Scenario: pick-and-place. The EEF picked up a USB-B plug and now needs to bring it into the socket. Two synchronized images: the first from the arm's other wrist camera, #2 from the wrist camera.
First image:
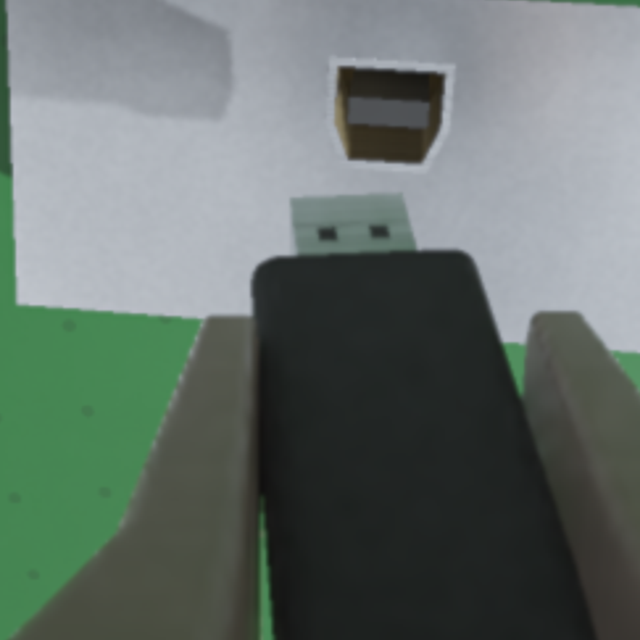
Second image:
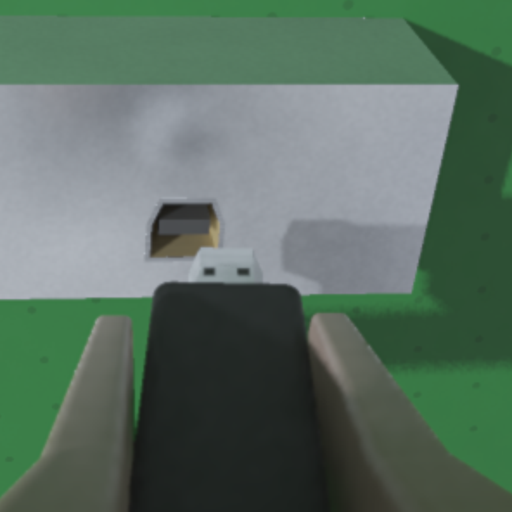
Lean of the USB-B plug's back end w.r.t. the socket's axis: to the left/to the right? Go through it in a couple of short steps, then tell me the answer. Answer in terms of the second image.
Leading end at [225, 276]
30 mm back along its center line: [226, 446]
If it were straight, that would be at [276, 472]
The difference has a component of 43.2 px to the left
At about 11.81 px/mm, that's 43.2 / 11.81 = 3.7 mm
Its back end leans asin(3.7 / 30) = 7° that way, so its leading end points to the right
Final answer: Left

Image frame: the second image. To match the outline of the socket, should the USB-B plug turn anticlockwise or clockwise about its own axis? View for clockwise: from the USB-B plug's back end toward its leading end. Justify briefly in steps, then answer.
Across its leading end, its midline runs from [189, 275] to [262, 277]
Matched to the socket, that would run from [189, 274] to [262, 279]
So it's rolled about 3° anticlockwise
Final answer: Clockwise

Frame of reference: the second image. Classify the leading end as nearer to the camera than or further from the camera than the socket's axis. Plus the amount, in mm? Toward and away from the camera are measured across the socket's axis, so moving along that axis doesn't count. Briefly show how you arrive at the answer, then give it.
The second image: leading end at [225, 276], socket at [185, 230]
The first image: leading end at [345, 238], socket at [388, 116]
Let g be the gap along the axis, d the offset away from the second image's camera, and s the offset to the right in the second image
s ≈ 3.3 mm
In the second image it looks 5.9 mm out along the axis: 0.53 g + 0.85 d - 0.02 s = 5.9
In the first image it looks 8.9 mm out along the axis: 0.33 g - 0.91 d + 0.26 s = 8.9
Solving: g = 16.1 mm, d = -3.0 mm
Final answer: Nearer, 3.0 mm

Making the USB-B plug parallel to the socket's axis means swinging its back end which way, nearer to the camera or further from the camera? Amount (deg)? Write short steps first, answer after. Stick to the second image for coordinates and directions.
Leading end at [225, 276]
30 mm back along its center line: [226, 446]
If it were straight, that would be at [276, 472]
The difference has a component of 32.9 px nearer to the camera
At about 8.42 px/mm, that's 32.9 / 8.42 = 3.9 mm
Its back end leans asin(3.9 / 30) = 7° that way, so its leading end points further from the camera
Final answer: Further, 7°

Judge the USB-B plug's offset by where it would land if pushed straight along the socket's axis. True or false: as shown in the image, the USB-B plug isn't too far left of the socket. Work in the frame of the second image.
True
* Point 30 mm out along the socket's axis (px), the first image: [375, 275]
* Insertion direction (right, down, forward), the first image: [0.10, -0.42, 0.90]
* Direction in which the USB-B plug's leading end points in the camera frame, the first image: [-0.05, -0.51, 0.86]
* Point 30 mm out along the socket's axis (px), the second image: [219, 386]
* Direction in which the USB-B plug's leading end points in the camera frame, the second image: [0.08, -0.48, 0.87]
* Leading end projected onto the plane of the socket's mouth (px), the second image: [206, 203]
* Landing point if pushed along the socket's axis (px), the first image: [355, 158]

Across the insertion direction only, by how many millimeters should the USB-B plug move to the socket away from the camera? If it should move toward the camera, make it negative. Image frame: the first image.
-3.9 mm

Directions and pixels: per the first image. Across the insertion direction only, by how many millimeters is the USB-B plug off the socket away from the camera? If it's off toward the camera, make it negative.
+3.9 mm

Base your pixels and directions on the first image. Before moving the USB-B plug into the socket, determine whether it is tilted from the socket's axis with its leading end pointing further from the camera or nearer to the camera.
Nearer

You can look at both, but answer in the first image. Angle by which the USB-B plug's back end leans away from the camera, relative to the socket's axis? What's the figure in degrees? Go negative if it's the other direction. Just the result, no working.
5
